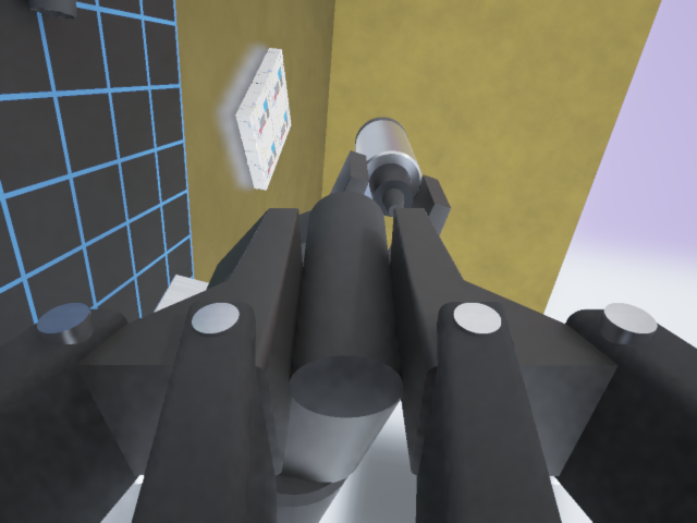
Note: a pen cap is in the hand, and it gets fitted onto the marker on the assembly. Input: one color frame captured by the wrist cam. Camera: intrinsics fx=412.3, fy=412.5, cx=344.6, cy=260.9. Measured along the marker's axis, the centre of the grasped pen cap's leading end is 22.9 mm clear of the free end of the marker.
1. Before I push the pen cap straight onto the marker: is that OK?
Not yet. Swing the pen cap's rear end 7 deg toward the viewer, pivoting on its leading end. Move the pen cap 11.7 mm to the right and 10.7 mm away from the viewer. Then push it straight on.
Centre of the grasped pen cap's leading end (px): (346, 223)
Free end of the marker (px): (395, 211)
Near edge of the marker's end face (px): (395, 204)
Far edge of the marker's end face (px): (396, 217)
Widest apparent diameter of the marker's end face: 14 px
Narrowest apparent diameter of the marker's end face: 12 px
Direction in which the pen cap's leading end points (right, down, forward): [0.01, -0.66, 0.75]
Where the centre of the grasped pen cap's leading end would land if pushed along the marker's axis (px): (346, 179)
